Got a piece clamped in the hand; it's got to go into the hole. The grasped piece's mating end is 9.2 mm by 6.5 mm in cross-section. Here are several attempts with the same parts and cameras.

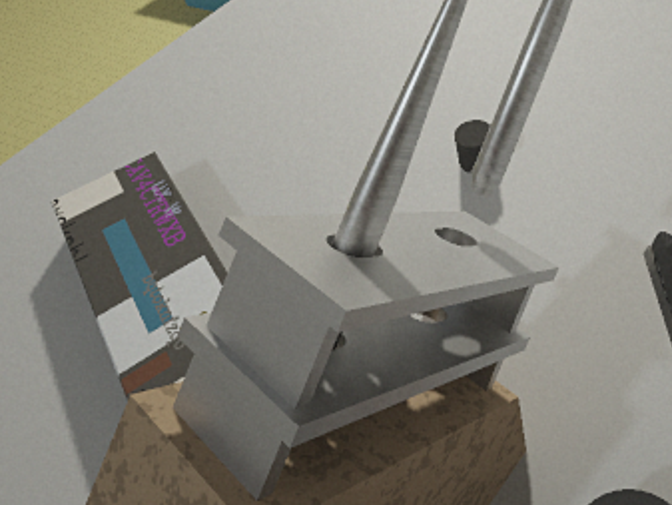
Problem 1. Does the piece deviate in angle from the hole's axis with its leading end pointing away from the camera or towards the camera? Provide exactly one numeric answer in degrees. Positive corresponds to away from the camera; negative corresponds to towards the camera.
-3
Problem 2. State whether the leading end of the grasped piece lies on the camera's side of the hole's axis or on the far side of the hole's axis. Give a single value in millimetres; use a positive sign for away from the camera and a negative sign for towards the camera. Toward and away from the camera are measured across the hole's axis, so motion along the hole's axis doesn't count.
+7.9
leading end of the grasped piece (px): x=480, y=193

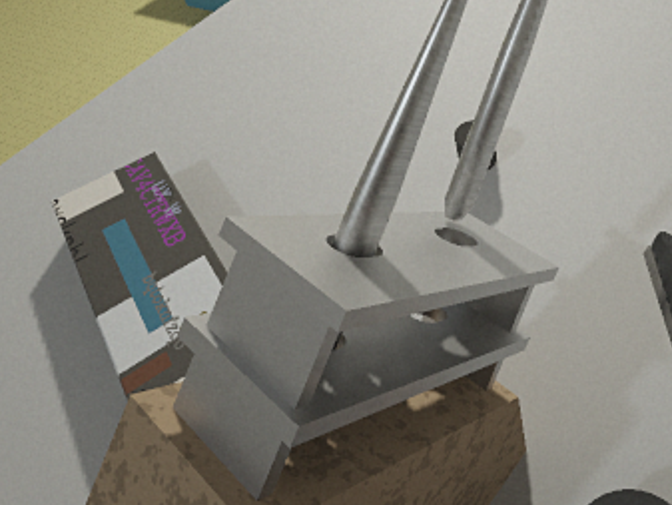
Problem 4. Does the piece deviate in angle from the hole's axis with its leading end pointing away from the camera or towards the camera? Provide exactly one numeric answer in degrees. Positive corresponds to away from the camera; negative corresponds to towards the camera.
+1
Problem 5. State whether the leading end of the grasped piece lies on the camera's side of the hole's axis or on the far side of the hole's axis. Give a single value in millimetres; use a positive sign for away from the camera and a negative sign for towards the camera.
+9.1
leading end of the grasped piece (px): x=453, y=217

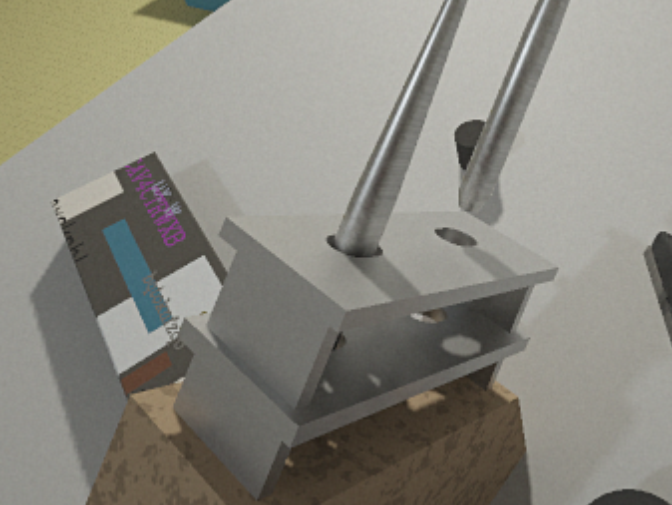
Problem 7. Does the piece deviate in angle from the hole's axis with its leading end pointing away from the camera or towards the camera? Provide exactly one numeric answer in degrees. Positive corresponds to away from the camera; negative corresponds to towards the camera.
0
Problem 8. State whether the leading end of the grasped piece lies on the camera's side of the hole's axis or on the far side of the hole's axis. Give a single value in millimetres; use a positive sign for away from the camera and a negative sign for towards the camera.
0.0
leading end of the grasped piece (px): x=468, y=208

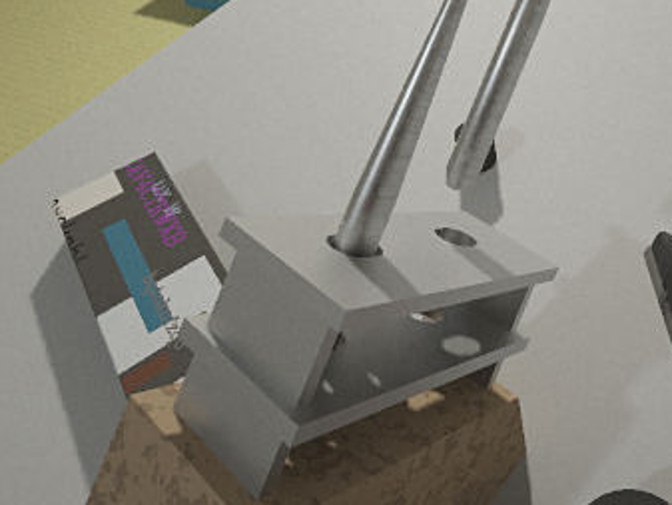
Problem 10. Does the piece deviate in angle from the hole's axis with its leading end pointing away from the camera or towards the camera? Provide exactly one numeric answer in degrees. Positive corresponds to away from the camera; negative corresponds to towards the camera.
-1
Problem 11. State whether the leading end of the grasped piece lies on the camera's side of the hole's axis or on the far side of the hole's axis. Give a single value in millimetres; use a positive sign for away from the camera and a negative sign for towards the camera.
+2.2
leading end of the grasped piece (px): x=455, y=187

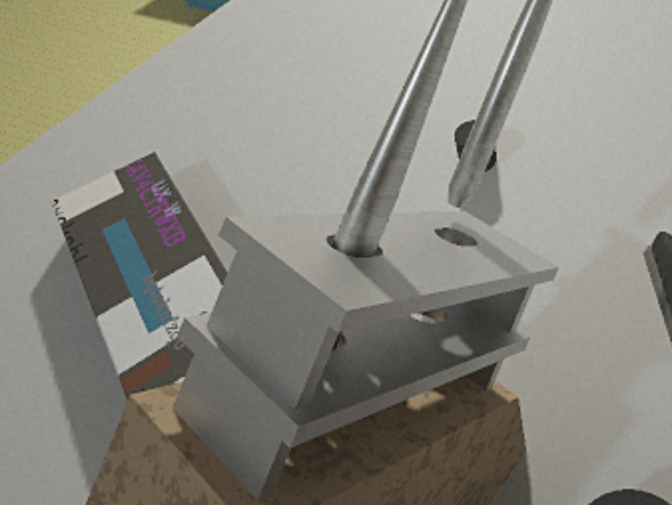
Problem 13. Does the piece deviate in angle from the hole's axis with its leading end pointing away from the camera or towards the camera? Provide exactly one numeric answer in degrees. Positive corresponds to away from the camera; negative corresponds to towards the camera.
0
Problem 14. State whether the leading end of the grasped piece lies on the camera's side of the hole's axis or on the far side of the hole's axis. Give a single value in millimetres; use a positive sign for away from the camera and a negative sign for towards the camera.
+11.3
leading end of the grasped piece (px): x=455, y=204

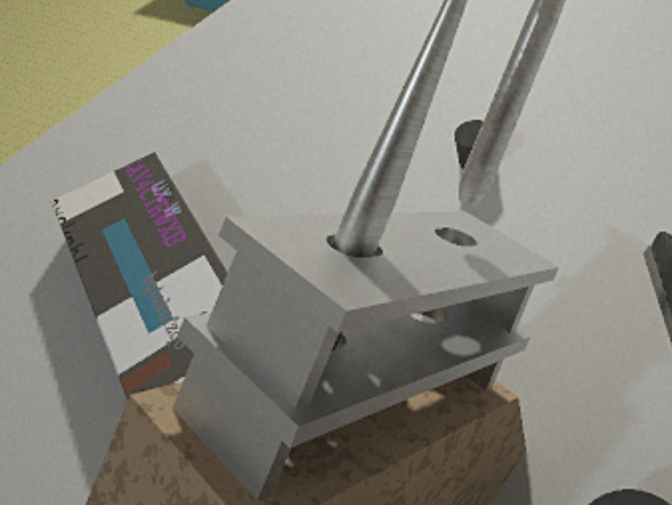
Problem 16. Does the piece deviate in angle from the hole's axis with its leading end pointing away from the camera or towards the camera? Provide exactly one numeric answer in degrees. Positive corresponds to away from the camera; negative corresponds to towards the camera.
-1
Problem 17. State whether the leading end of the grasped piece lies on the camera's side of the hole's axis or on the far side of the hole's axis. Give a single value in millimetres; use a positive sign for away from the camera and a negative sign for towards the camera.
-4.6
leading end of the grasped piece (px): x=467, y=201

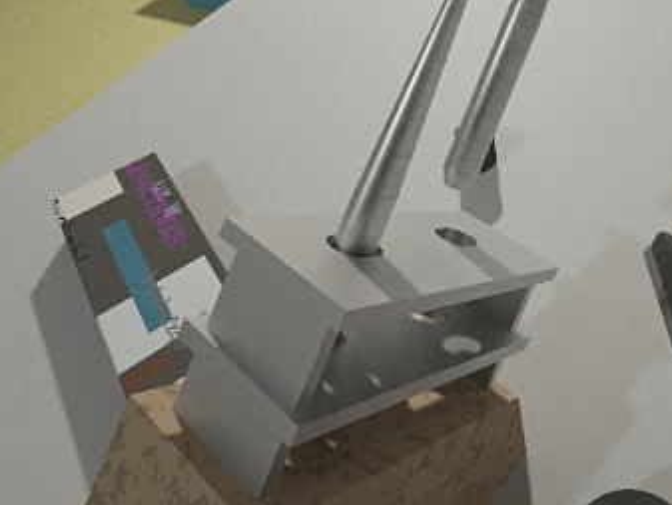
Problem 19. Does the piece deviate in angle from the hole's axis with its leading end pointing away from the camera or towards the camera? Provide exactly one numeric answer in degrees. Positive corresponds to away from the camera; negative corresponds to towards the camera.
0
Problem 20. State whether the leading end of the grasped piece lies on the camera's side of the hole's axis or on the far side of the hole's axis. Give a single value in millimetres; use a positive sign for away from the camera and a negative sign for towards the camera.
+3.7
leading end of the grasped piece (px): x=453, y=186

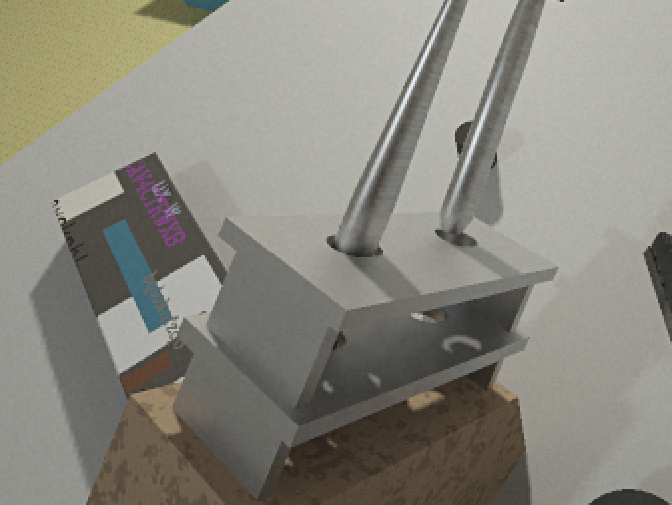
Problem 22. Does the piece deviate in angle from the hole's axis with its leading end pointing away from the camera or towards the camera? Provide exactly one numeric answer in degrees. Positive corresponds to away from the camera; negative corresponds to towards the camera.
-12
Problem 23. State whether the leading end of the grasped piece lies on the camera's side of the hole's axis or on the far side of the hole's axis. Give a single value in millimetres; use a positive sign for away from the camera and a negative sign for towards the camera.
-0.2
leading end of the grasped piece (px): x=450, y=231
